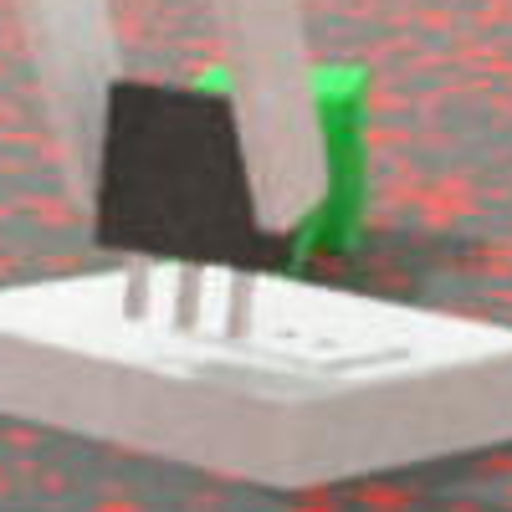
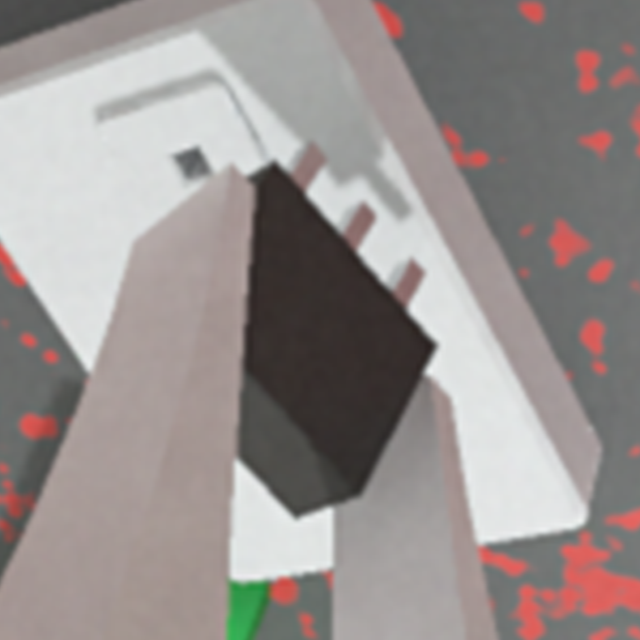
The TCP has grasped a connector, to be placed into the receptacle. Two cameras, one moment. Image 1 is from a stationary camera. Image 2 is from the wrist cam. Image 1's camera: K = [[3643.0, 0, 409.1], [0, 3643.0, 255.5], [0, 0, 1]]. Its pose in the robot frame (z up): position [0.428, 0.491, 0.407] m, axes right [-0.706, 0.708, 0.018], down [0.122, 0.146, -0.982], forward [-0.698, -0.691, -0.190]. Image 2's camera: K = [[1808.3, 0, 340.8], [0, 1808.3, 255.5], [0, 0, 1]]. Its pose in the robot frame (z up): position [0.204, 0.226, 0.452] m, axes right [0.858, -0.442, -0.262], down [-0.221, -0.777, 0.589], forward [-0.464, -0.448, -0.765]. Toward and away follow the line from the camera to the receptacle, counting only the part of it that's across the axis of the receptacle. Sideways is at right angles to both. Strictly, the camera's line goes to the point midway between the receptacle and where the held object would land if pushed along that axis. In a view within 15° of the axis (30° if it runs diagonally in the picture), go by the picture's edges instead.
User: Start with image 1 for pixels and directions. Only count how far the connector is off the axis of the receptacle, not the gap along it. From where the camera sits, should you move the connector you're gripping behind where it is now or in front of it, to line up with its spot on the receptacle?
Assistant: Behind
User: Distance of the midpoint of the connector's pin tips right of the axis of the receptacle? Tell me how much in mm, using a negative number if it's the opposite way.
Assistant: -13.3
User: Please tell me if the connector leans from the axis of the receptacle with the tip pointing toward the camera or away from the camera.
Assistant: toward
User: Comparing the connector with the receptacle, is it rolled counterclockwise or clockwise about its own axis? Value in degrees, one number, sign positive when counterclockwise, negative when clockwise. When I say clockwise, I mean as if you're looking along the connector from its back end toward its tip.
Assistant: 15
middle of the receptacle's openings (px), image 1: (287, 333)
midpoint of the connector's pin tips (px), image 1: (184, 329)
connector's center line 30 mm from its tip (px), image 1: (208, 98)
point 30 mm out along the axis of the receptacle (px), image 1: (289, 109)
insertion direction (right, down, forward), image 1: [-0.02, 0.98, 0.19]
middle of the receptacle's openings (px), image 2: (226, 225)
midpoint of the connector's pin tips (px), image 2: (362, 212)
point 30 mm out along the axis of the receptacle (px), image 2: (128, 409)
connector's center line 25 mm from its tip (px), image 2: (264, 372)
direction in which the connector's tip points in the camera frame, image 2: [0.37, -0.61, 0.70]
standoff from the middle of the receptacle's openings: 2.7 mm
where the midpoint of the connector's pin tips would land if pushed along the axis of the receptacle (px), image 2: (369, 197)
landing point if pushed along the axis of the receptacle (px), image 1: (184, 350)
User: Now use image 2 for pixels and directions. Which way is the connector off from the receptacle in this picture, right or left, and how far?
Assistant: Right, 12.1 mm
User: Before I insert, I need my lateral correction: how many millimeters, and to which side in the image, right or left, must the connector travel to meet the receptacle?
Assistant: 12.1 mm, left
